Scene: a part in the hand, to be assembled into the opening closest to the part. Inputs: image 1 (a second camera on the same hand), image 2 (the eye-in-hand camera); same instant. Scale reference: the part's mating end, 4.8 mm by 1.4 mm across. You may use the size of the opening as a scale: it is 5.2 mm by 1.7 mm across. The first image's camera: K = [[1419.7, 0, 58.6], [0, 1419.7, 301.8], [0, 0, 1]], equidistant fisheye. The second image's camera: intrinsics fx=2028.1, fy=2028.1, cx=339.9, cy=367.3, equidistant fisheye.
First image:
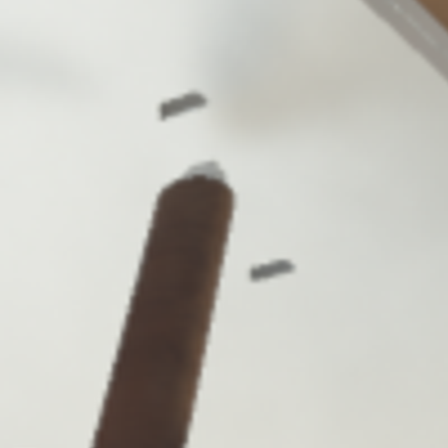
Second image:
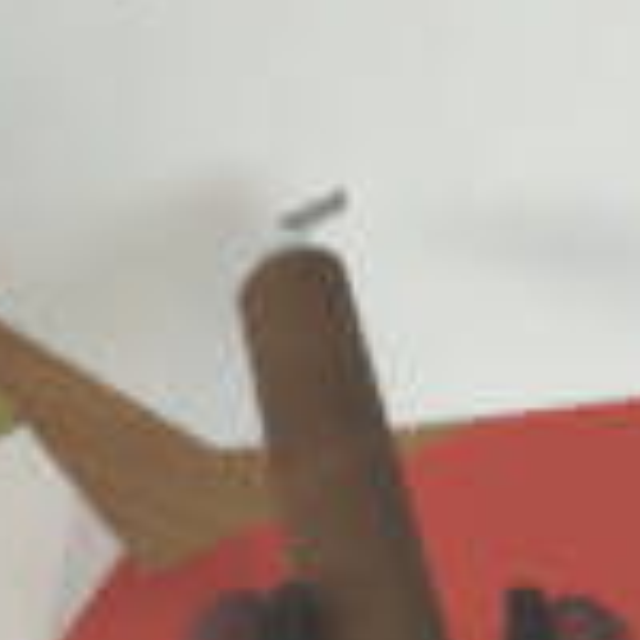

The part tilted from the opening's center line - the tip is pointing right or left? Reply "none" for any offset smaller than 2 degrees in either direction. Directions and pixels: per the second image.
left
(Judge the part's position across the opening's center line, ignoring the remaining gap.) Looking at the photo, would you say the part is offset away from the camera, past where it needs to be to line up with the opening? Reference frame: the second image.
No
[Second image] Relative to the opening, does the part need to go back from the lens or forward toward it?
Back from the lens, 2 mm.
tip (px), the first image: [203, 165]
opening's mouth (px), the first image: [180, 105]
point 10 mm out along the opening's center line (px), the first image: [170, 169]
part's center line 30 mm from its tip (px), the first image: [148, 404]
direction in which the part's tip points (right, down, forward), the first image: [0.21, -0.68, 0.70]
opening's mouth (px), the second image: [316, 214]
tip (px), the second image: [281, 244]
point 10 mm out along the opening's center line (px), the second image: [328, 295]
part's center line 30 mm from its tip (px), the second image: [351, 537]
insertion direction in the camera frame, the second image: [-0.09, -0.59, 0.80]
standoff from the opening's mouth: 7 mm
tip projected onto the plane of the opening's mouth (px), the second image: [275, 193]
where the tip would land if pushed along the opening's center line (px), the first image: [208, 124]
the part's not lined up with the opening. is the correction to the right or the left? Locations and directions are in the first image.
to the left
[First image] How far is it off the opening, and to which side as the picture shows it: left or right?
3 mm to the right
